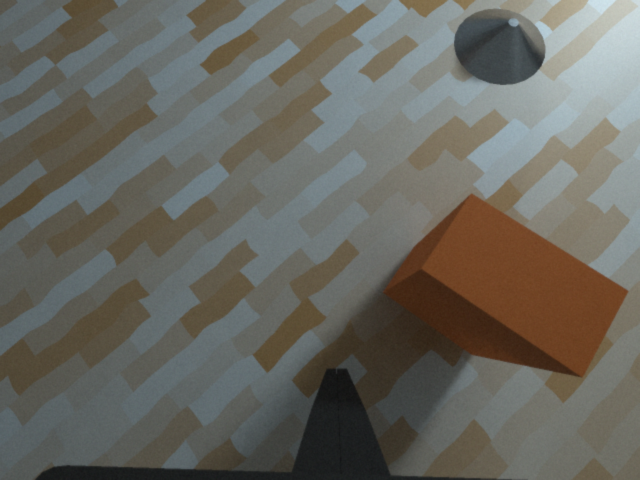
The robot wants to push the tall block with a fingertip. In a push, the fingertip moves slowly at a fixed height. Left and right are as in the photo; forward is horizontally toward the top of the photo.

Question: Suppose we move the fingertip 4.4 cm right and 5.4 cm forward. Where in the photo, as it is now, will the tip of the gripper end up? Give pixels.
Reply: (423, 261)

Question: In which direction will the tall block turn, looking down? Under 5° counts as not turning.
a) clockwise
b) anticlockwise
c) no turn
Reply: a
